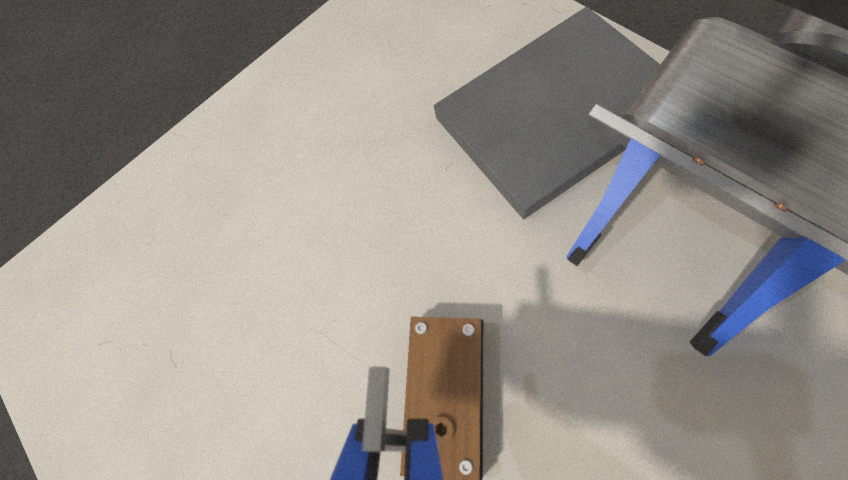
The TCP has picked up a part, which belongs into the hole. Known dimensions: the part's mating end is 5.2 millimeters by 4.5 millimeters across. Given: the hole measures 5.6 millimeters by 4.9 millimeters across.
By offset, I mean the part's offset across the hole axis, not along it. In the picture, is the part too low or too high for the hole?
It's too low in the picture.
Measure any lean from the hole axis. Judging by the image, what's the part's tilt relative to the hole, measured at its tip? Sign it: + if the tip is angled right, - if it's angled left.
10°
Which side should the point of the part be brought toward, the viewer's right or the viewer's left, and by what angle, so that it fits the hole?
The viewer's left, 10°
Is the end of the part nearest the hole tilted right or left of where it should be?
right
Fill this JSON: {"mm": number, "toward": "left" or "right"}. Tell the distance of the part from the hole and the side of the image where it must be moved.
{"mm": 2.1, "toward": "left"}
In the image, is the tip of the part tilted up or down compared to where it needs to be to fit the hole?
down
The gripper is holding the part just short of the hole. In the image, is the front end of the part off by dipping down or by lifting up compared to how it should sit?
down
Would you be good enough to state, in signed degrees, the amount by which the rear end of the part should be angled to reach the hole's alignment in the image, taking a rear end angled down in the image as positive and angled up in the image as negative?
+5°
